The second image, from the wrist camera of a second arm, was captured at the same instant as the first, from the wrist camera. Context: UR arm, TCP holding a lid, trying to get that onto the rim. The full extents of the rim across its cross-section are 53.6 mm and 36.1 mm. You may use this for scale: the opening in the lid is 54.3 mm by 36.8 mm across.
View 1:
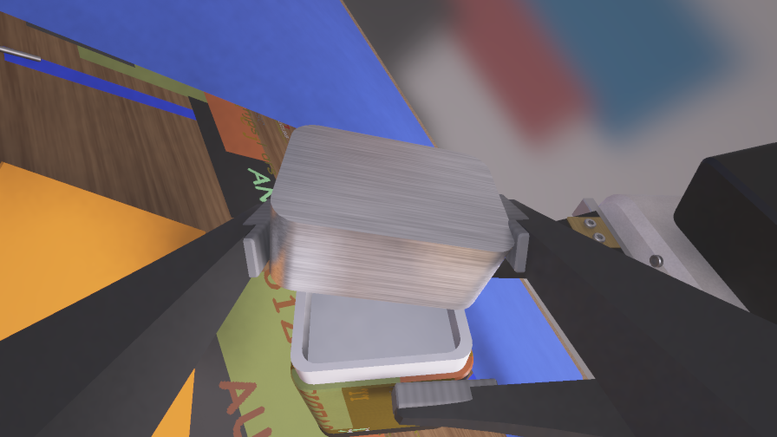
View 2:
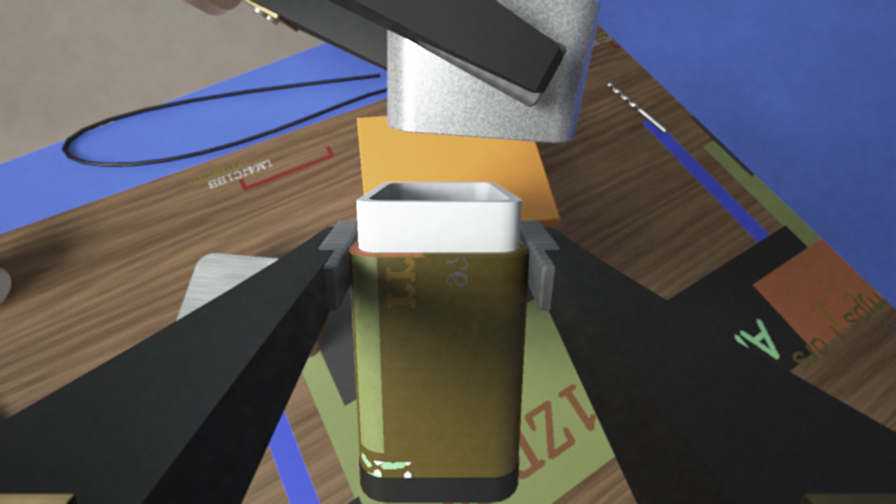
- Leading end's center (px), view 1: [376, 244]
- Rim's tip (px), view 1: [379, 307]
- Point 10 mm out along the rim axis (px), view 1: [378, 291]
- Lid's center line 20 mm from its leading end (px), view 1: [392, 193]
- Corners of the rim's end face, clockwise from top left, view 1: [298, 266], [450, 255], [476, 357], [288, 373]
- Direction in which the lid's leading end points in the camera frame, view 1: [-0.22, 0.71, 0.66]
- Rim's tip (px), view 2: [439, 189]
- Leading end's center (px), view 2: [479, 114]
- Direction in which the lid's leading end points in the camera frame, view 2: [-0.06, 0.89, 0.46]
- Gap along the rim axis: 19.5 mm
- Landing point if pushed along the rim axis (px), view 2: [477, 190]
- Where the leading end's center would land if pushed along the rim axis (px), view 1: [378, 279]
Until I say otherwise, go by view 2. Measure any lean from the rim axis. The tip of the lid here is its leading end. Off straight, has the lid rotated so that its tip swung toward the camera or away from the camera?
Away from the camera
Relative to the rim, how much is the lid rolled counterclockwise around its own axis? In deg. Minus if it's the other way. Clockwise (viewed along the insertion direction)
-4
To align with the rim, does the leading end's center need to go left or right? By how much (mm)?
Left, 10.3 mm
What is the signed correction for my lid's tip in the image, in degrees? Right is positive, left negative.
4°
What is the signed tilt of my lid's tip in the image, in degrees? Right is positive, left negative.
-4°
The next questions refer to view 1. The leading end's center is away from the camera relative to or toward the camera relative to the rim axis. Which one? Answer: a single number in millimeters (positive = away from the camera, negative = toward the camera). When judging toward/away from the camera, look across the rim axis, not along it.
10.3
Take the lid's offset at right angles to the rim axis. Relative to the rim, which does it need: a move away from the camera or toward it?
toward
